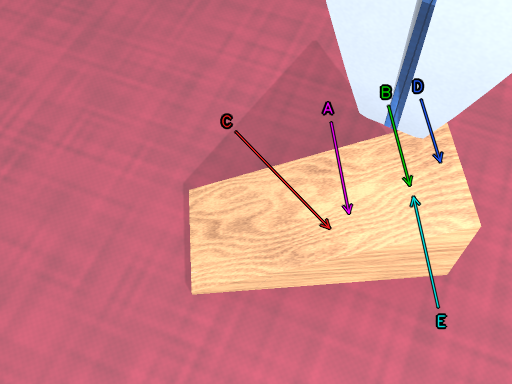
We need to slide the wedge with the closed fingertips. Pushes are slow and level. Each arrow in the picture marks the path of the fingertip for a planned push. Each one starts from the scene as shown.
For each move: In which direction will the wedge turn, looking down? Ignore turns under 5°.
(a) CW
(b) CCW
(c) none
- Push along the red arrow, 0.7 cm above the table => b
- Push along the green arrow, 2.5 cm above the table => a
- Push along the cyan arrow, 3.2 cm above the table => b
